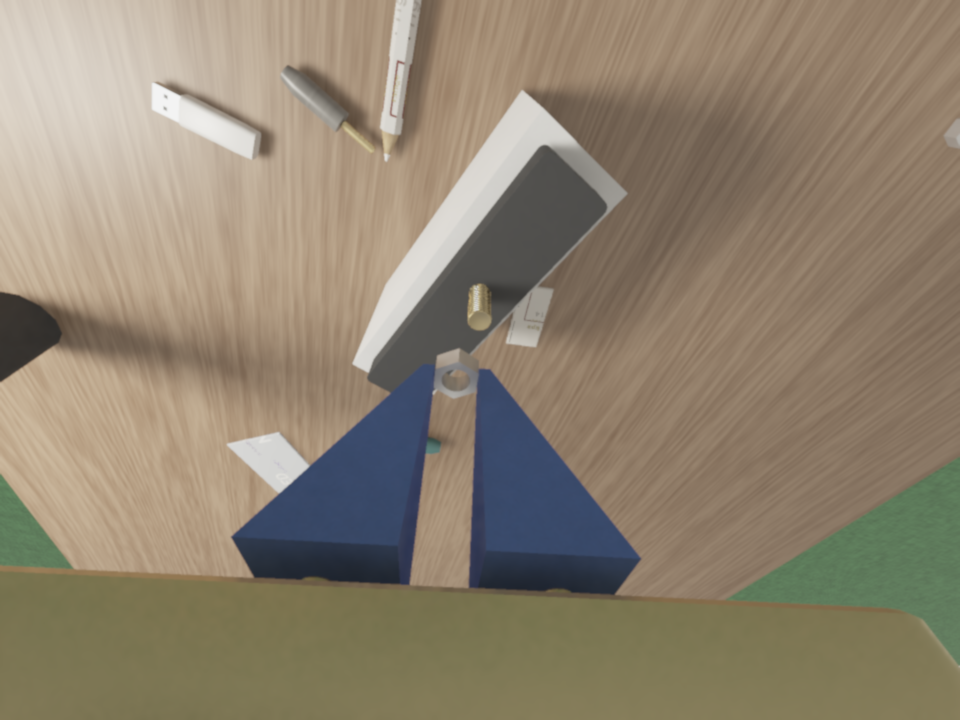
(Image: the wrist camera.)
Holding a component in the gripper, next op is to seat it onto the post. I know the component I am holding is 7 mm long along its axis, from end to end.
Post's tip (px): (479, 321)
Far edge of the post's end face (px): (478, 330)
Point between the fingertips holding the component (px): (456, 375)
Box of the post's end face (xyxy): [468, 311, 491, 330]
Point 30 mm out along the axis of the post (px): (478, 380)
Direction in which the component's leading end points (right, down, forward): [0.00, -0.61, 0.79]
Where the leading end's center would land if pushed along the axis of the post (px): (459, 339)
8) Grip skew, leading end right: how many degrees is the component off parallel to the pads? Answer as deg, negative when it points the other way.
0
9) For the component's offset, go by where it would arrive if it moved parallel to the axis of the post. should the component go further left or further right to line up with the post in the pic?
further right
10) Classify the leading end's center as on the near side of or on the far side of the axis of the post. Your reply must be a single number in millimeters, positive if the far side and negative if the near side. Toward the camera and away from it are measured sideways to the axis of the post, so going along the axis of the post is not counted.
7.7
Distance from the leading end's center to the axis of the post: 10.1 mm
